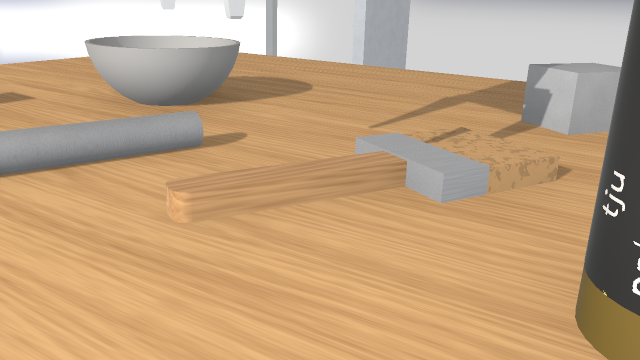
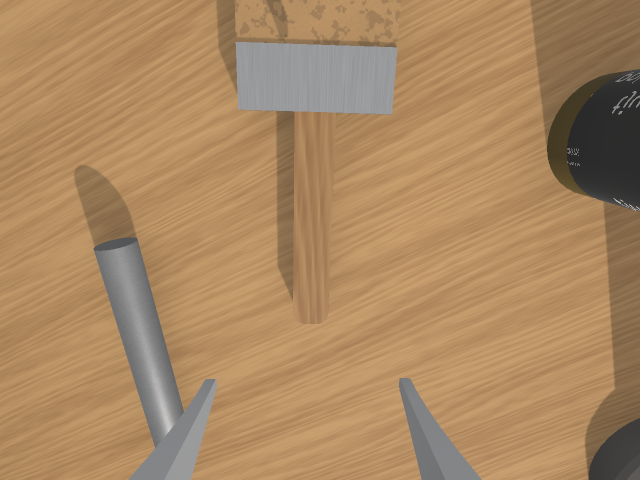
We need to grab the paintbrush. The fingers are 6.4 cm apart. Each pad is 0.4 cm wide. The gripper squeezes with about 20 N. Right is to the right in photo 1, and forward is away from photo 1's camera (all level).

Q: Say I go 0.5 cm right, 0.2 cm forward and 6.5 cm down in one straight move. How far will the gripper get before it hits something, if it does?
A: All the way
